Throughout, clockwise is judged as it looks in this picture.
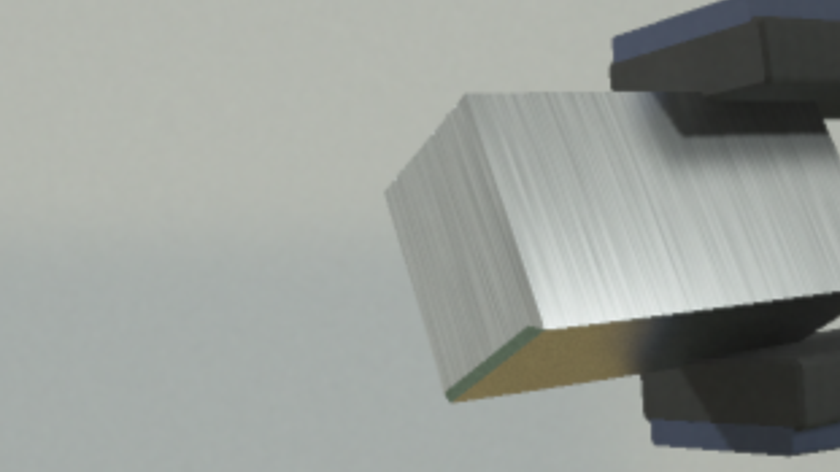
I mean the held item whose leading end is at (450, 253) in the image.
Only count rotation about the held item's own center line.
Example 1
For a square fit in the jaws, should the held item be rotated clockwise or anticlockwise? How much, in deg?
22 degrees clockwise
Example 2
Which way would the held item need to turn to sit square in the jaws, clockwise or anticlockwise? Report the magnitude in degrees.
22 degrees clockwise
